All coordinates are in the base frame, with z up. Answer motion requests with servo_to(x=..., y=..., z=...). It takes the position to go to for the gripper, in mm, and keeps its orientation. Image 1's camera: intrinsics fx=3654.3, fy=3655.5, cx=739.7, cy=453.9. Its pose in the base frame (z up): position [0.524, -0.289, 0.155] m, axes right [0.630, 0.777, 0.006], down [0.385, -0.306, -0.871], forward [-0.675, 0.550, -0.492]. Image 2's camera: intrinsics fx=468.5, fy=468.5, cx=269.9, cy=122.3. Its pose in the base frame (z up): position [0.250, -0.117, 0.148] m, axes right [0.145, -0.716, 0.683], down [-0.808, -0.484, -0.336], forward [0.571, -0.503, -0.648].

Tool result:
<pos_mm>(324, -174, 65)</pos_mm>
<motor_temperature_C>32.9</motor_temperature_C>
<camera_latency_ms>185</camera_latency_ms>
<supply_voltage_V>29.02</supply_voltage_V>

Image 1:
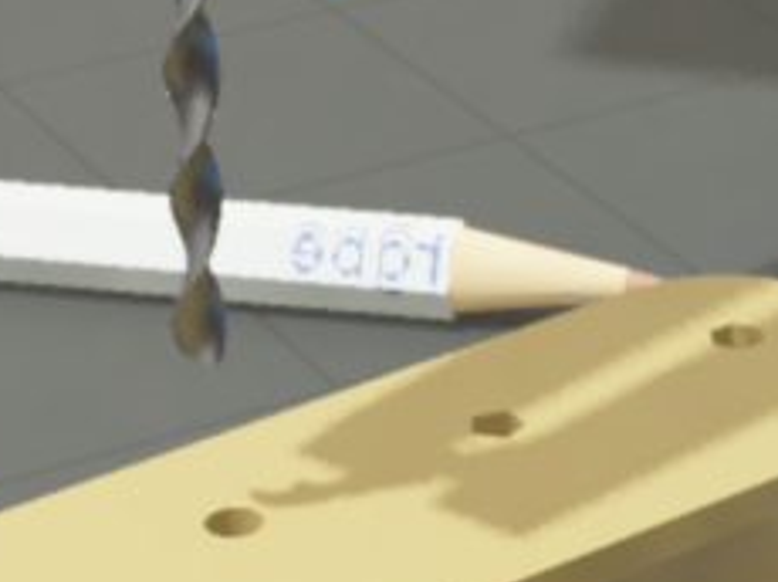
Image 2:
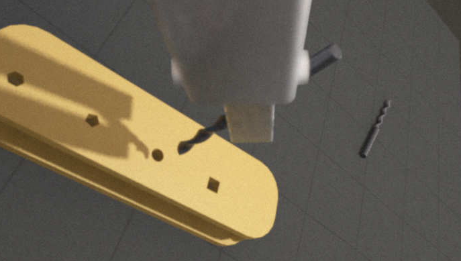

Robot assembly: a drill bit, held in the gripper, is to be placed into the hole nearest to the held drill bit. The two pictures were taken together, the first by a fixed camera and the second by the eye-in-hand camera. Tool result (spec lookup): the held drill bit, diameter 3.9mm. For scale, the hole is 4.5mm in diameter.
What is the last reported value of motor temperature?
32.9 C
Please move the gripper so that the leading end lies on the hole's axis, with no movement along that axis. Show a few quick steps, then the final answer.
Now at (324, -174, 65)
Move by (2, 1, 0)
x: 324 + 2 = 326
y: -174 + 1 = -173
z: 65 + 0 = 65
Answer: servo_to(x=326, y=-173, z=65)
